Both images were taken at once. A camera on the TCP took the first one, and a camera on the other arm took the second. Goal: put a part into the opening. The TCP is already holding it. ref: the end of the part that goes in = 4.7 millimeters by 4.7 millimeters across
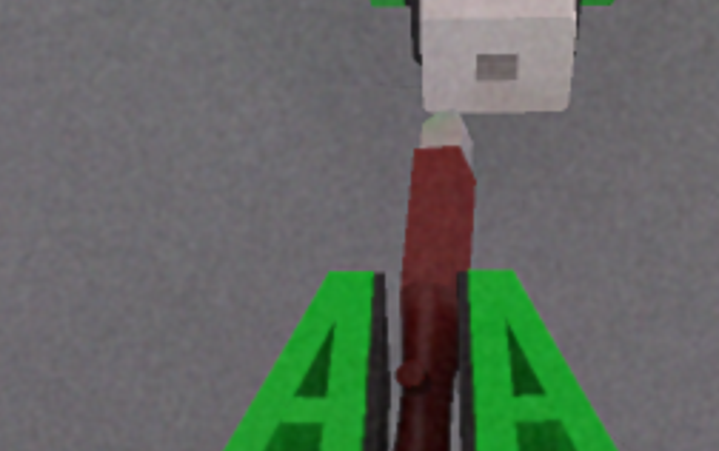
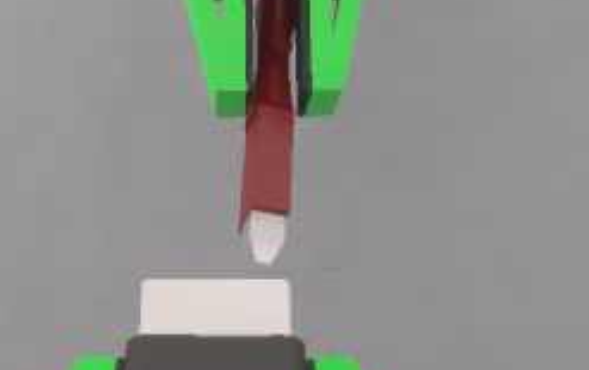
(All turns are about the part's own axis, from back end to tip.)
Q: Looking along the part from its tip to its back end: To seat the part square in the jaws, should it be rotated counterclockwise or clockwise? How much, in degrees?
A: 14.5° counterclockwise

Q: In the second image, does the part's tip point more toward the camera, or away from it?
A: toward
